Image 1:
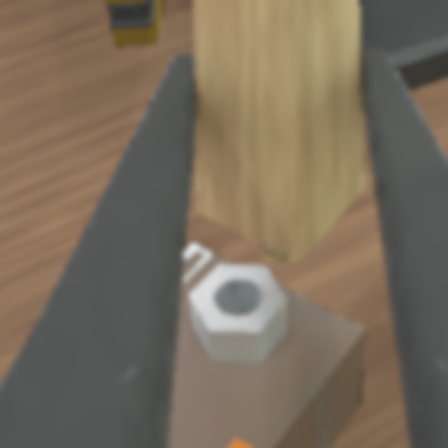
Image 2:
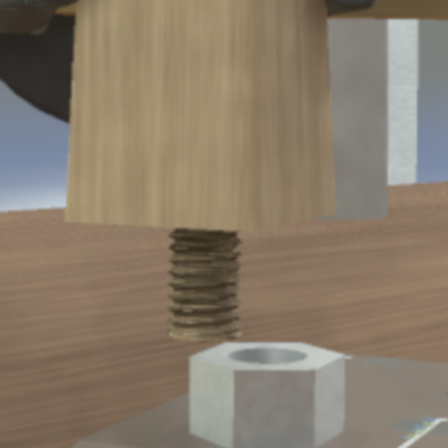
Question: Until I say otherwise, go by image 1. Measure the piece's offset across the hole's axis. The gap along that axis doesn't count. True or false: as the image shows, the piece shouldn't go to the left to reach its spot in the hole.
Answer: False
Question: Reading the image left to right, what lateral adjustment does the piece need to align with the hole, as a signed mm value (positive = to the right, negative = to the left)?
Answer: -9 mm
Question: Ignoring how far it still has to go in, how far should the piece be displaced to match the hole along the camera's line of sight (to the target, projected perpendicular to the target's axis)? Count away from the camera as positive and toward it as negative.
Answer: -8 mm
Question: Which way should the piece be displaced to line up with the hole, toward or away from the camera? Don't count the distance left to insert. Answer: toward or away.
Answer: toward
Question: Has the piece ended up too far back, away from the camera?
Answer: Yes
